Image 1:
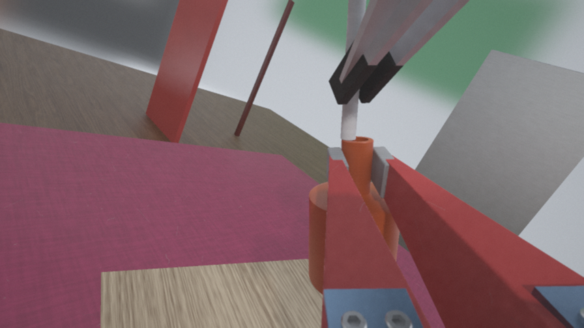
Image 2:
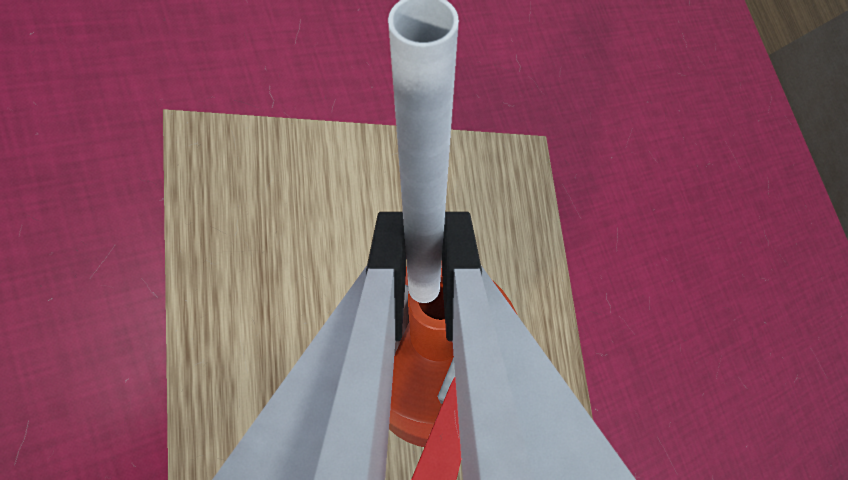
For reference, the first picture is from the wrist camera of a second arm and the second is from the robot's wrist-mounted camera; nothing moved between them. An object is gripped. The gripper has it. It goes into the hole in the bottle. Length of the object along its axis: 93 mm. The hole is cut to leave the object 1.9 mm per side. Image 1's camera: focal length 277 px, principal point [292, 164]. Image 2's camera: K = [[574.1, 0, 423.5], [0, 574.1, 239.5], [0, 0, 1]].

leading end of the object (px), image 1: [348, 138]
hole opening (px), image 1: [357, 139]
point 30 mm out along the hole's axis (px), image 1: [360, 83]
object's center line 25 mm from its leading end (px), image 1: [351, 92]
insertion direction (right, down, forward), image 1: [0.01, 0.96, 0.29]
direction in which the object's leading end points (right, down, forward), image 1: [0.00, 0.95, 0.32]
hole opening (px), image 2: [440, 297]
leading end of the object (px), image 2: [424, 288]
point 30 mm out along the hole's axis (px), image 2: [444, 248]
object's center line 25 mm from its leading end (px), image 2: [424, 250]
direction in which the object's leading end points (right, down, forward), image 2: [0.00, 0.42, 0.91]
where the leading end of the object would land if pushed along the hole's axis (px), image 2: [424, 288]
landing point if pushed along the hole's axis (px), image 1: [348, 138]
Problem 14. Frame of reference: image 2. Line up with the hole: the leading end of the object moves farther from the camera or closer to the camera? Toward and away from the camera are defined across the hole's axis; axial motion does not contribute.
closer
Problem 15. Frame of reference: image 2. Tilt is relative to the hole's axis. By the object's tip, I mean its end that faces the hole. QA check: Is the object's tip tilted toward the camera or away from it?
The tip is tilted 2° away from the camera.
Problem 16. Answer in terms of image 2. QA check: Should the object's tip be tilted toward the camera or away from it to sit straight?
The tip should be tilted 2° toward the camera.
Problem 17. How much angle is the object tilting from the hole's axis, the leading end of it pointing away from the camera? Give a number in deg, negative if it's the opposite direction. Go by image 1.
2
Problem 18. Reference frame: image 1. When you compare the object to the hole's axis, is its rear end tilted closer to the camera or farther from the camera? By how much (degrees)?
2° closer
